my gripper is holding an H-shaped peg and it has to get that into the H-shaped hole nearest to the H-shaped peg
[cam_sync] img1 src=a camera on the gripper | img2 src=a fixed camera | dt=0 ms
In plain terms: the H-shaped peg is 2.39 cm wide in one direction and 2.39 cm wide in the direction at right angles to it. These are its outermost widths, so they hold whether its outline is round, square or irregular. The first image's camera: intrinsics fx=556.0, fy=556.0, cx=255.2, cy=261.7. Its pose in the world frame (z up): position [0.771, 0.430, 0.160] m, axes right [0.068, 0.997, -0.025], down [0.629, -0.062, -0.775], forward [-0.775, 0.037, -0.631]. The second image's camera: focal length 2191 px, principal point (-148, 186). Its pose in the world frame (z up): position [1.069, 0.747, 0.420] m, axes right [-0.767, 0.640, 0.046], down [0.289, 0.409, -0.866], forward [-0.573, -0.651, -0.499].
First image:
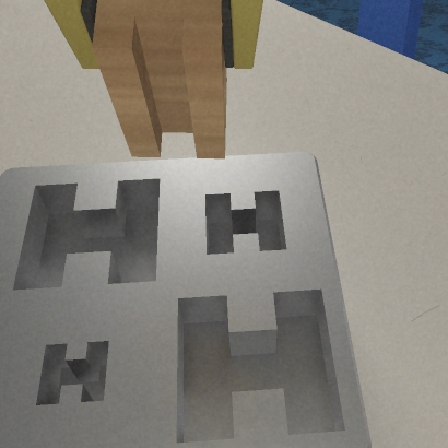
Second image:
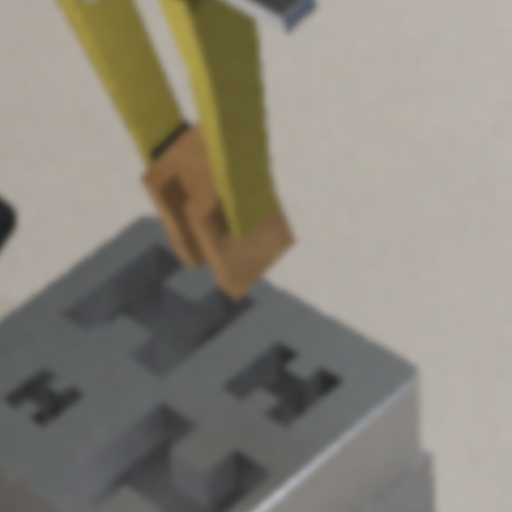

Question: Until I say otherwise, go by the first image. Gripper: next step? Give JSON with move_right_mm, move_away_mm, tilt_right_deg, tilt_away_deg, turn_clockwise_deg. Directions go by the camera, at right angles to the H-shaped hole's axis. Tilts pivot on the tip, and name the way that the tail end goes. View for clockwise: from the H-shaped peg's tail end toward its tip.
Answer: {"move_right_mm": 15.7, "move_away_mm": -1.9, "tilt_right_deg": 0, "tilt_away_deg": 18, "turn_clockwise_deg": -4}
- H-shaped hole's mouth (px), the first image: (244, 221)
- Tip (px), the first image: (180, 117)
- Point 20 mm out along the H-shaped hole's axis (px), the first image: (242, 178)
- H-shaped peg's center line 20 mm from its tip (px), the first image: (172, 69)
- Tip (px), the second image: (237, 250)
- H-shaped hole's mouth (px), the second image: (282, 383)
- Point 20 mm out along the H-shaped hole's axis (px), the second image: (279, 334)
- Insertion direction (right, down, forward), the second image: [0.16, 0.76, 0.63]
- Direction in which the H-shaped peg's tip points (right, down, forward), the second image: [0.37, 0.56, 0.74]
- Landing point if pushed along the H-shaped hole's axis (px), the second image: (244, 356)
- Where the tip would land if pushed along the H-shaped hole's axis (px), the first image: (195, 220)
